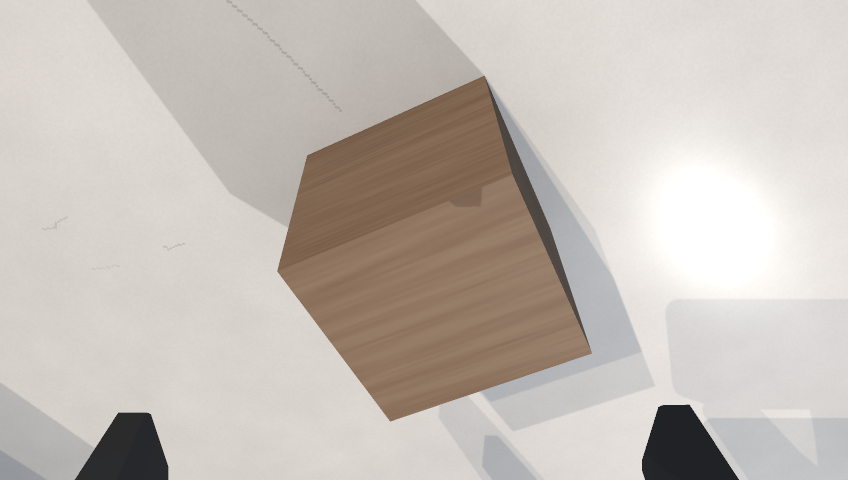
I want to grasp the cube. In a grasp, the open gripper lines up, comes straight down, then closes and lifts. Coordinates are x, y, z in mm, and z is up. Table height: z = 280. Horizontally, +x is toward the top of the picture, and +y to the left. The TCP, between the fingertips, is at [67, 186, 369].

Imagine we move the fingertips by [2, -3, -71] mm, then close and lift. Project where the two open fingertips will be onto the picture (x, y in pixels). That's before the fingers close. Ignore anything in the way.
[253, 210] and [577, 208]

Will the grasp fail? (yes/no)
no
